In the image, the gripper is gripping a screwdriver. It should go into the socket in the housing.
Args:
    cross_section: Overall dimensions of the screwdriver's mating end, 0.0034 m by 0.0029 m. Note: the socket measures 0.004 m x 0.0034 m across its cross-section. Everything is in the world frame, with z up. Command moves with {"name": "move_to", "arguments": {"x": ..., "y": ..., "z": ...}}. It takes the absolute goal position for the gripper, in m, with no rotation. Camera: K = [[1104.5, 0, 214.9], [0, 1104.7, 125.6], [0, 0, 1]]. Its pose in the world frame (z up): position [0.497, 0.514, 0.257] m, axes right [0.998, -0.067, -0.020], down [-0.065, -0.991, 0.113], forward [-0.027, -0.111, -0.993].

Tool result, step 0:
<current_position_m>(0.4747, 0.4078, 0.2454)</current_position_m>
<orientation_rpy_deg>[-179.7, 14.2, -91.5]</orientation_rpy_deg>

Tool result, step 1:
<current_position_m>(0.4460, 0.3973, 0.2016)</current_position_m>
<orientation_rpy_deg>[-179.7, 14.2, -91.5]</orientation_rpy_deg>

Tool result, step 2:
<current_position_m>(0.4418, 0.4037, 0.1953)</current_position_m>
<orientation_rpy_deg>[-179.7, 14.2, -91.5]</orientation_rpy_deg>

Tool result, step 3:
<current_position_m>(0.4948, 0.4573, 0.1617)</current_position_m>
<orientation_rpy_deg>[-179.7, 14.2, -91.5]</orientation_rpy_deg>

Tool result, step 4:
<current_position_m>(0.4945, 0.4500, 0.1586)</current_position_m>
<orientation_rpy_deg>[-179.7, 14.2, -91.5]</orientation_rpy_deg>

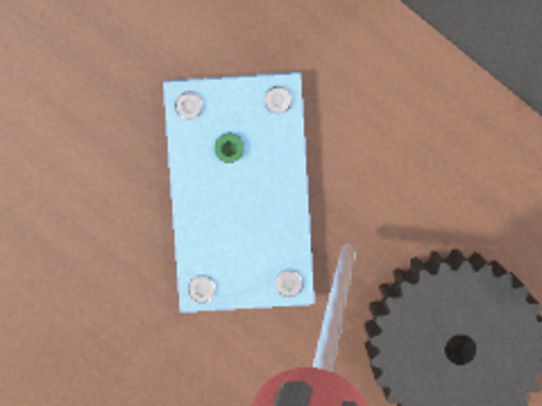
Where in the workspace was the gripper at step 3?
(0.4948, 0.4573, 0.1617)
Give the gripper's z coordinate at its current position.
0.1586 m
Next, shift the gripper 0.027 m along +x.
{"name": "move_to", "arguments": {"x": 0.5215, "y": 0.4500, "z": 0.1586}}
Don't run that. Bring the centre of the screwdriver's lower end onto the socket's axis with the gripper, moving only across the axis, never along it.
{"name": "move_to", "arguments": {"x": 0.4696, "y": 0.4734, "z": 0.1586}}
